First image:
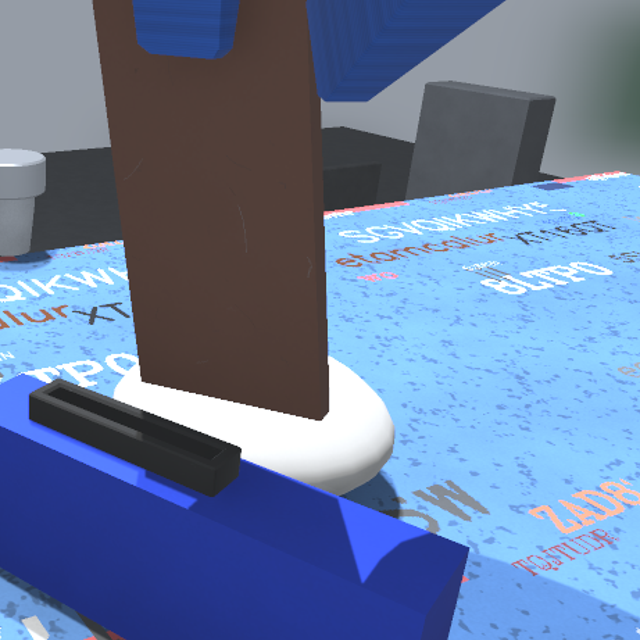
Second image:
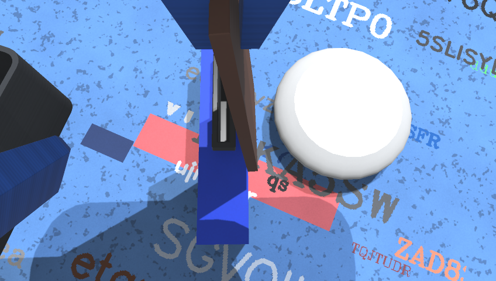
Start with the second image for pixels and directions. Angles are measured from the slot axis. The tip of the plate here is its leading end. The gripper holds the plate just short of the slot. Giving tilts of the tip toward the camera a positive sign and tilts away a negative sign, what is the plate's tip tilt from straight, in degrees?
+6°
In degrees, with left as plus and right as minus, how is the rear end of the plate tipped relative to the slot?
+8°
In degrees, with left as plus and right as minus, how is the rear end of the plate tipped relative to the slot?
+8°
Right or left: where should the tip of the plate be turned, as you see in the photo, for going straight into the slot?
left
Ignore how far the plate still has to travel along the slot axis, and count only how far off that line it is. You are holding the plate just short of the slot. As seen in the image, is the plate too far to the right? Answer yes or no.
Yes
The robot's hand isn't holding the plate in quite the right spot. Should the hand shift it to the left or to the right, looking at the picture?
It should shift it to the left.
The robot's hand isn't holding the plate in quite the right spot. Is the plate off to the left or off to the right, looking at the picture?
It's off to the right.
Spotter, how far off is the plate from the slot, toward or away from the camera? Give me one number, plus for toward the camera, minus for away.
+15.4 mm
